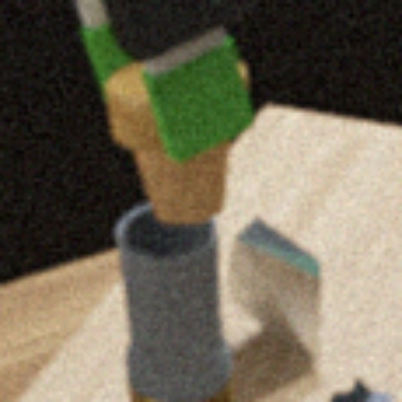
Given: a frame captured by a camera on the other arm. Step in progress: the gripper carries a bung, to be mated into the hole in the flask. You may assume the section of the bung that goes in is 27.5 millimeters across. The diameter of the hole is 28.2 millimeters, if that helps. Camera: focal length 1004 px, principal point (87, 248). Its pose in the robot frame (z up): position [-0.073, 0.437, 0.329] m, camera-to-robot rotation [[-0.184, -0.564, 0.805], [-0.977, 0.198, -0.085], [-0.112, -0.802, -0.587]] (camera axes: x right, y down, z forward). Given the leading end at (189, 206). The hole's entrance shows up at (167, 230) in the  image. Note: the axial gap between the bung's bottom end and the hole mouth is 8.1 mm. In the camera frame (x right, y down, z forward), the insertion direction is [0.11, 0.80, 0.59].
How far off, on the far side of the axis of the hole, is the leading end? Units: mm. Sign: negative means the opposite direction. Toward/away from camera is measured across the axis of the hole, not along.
-0.2
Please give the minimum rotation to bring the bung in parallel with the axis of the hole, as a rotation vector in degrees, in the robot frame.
[1, -7, 0]
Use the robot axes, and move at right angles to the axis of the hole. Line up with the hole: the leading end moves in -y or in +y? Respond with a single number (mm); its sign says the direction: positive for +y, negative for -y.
6.8
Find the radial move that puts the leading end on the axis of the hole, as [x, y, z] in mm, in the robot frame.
[1.7, 6.8, 0.0]
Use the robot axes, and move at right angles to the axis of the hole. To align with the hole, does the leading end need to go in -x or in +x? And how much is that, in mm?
+x, 1.7 mm
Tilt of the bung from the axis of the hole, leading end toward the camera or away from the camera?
toward
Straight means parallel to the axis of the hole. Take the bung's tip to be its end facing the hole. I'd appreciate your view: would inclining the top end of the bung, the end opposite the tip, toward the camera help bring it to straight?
Yes
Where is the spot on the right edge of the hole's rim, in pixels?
(214, 226)
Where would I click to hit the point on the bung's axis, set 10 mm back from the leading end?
(186, 176)
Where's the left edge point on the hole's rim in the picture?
(121, 233)
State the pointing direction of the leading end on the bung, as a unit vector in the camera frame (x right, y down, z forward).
[0.15, 0.86, 0.49]
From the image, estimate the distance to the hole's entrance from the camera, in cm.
30.4 cm
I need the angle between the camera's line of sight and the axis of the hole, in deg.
55°
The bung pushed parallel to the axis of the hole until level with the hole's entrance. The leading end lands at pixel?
(191, 229)
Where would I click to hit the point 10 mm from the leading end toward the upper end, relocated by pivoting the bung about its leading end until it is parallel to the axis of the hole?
(187, 178)
